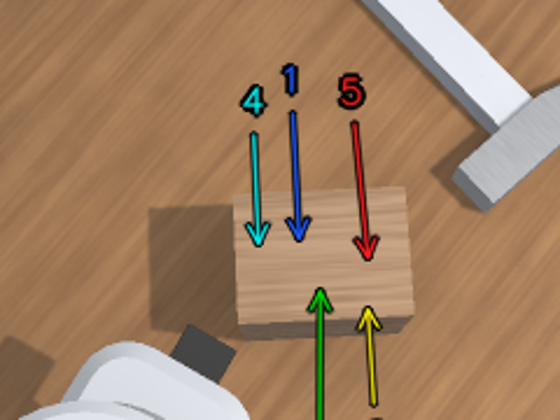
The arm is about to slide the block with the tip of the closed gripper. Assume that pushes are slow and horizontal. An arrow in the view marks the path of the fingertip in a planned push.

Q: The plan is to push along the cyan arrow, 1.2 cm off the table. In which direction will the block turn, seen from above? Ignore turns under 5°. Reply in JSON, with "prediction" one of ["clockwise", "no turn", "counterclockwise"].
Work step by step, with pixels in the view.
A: The push goes from (253, 134) to (258, 243).
In the view, it goes mostly down.
The center of mass is at (320, 268). Projected to the push's height, it's at (319, 276).
The push's line passes left of the center of mass.
Pushing down, left of the center of mass, turns it counterclockwise.
Answer: {"prediction": "counterclockwise"}
